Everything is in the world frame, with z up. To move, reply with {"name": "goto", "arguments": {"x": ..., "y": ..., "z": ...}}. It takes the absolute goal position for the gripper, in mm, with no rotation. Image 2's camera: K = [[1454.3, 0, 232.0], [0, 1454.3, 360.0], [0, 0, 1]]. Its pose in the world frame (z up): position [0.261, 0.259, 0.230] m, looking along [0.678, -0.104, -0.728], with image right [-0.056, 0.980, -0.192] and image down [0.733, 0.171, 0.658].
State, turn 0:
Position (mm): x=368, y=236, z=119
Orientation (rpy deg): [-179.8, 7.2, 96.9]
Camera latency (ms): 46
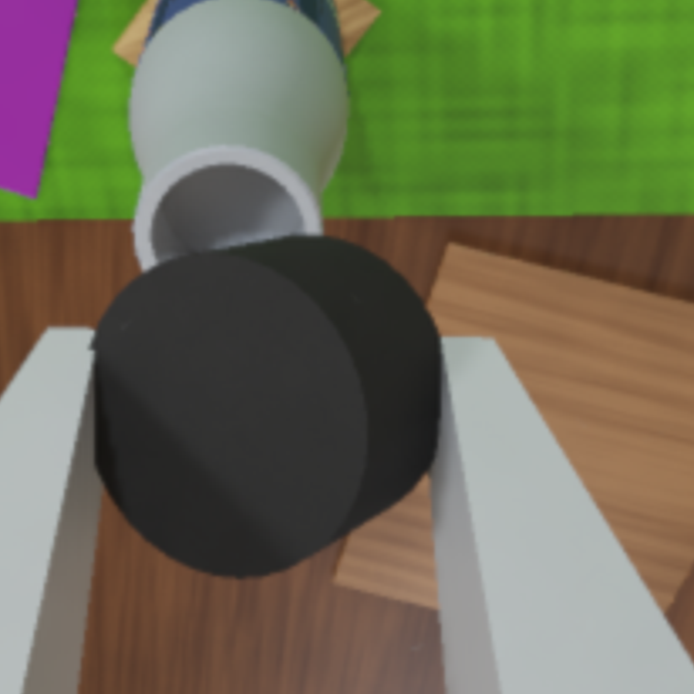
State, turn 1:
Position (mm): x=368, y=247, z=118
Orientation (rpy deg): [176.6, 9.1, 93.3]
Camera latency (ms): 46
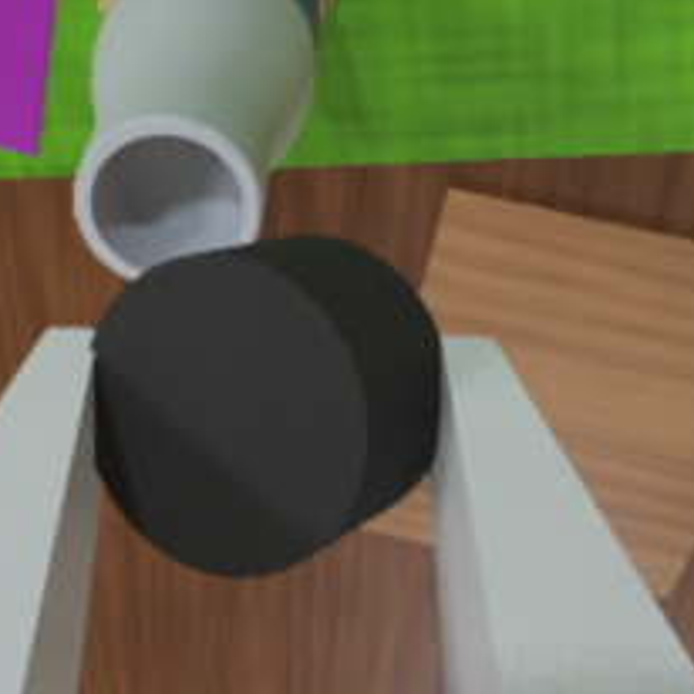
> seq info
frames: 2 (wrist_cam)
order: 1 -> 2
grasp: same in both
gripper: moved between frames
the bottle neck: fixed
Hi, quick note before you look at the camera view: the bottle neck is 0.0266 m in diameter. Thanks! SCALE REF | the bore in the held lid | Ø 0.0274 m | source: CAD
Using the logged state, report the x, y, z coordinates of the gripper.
x=368, y=247, z=118

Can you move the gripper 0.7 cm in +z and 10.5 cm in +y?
{"name": "goto", "arguments": {"x": 368, "y": 352, "z": 125}}
